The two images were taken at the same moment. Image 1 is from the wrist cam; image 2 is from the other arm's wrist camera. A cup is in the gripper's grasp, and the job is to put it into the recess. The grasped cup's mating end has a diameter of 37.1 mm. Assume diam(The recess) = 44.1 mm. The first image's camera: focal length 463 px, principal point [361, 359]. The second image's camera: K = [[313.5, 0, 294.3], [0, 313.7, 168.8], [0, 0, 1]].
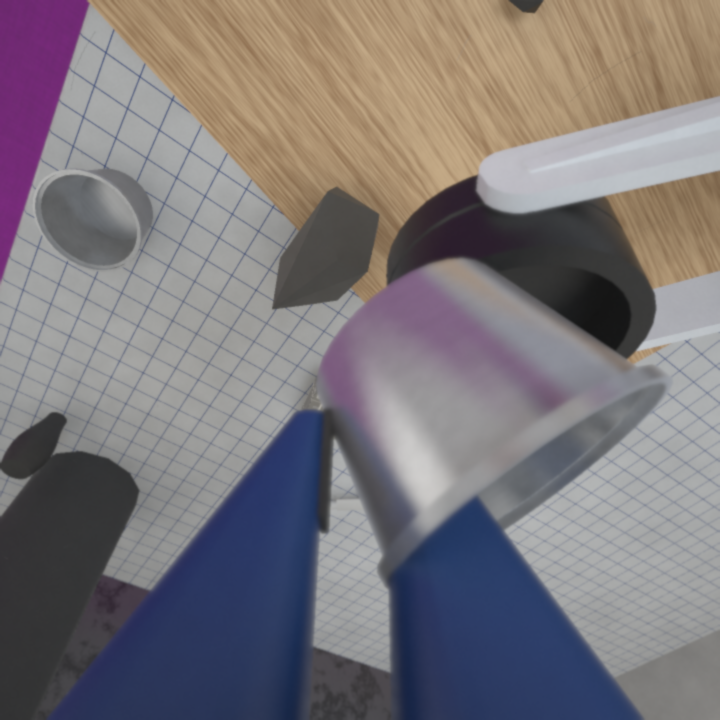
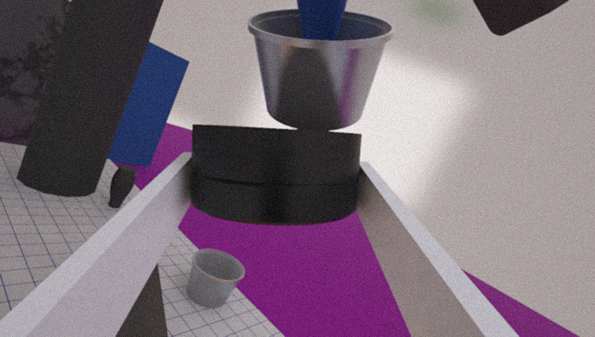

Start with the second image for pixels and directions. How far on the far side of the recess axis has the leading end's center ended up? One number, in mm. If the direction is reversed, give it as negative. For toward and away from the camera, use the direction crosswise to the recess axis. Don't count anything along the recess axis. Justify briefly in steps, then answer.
The second image: leading end at [314, 107], recess at [278, 129]
The first image: leading end at [410, 346], recess at [514, 344]
Let g be the gap along the axis, d the offset away from the second image's camera, and s the offset to the right in the second image
s ≈ 12.1 mm
In the second image it looks 9.2 mm out along the axis: 1.0 g - 0.01 d = 9.2
In the first image it looks -17.1 mm across the axis (right is positive): -0.94 d + 0.35 s = -17.1
Solving: g = 9.4 mm, d = 22.7 mm
=> 22.7
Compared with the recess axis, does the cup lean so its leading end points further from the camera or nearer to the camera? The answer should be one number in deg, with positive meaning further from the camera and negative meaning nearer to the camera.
30
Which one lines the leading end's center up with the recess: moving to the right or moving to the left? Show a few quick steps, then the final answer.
Leading end at [314, 107], recess at [278, 129]
Gap along the axis ≈ 9.4 mm
Pushed straight in, it lands at [312, 132]
Its miss has a component of 34.1 px to the right
Scale that way ≈ 2.81 px/mm
Offset = 34.1 / 2.81 = 12.1 mm
=> Left
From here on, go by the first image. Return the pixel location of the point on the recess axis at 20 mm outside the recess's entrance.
[534, 430]
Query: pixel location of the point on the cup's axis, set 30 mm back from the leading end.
[524, 488]
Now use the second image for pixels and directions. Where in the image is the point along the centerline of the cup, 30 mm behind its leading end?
[320, 24]
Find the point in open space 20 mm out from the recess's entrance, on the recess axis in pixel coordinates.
[281, 65]
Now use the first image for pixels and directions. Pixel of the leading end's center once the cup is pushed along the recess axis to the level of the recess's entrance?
[408, 306]
